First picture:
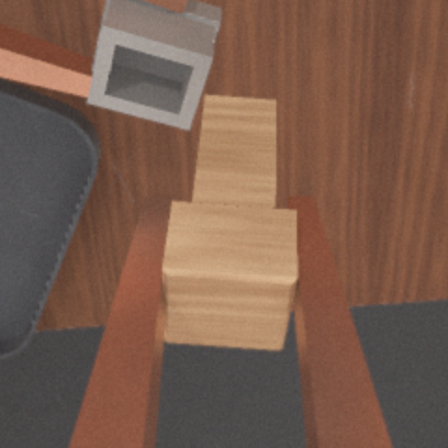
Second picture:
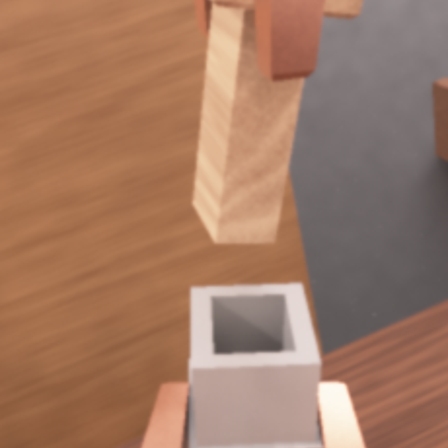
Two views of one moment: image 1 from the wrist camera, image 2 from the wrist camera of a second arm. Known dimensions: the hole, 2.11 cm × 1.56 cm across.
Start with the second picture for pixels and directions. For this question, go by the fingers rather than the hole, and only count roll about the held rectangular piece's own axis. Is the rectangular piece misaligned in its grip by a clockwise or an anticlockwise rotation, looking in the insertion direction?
Clockwise
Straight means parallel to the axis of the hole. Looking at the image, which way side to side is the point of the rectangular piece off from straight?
Left
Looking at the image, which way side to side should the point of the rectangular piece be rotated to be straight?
Right
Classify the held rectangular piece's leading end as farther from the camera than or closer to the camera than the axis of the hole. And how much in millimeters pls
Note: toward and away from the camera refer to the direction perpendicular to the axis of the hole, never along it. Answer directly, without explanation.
farther, 24.8 mm
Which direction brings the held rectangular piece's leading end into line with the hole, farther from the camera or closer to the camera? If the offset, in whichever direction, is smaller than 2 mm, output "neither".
closer
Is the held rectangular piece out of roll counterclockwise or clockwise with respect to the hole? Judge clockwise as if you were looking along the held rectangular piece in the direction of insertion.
counterclockwise
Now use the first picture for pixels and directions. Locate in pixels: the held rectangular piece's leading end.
[239, 116]
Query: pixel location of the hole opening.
[148, 80]
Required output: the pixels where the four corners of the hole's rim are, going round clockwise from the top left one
[115, 44], [194, 66], [179, 114], [104, 94]
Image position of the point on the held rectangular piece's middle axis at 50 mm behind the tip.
[229, 264]
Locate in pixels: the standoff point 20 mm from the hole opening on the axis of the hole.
[141, 120]
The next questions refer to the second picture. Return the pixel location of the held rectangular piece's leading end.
[232, 222]
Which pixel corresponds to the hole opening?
[251, 322]
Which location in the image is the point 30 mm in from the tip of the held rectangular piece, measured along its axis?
[252, 76]
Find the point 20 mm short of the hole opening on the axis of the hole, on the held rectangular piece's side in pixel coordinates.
[250, 228]
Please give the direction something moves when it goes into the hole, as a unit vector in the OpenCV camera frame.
[0.00, 0.77, 0.64]
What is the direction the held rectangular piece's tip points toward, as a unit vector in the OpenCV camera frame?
[-0.14, 0.76, 0.63]
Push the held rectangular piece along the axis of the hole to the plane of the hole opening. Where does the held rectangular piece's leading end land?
[233, 262]
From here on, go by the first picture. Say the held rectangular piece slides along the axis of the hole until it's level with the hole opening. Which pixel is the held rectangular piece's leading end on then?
[238, 98]
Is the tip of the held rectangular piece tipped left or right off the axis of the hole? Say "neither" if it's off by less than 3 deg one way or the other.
neither
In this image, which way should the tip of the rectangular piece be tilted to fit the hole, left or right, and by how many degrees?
Left, 2 degrees
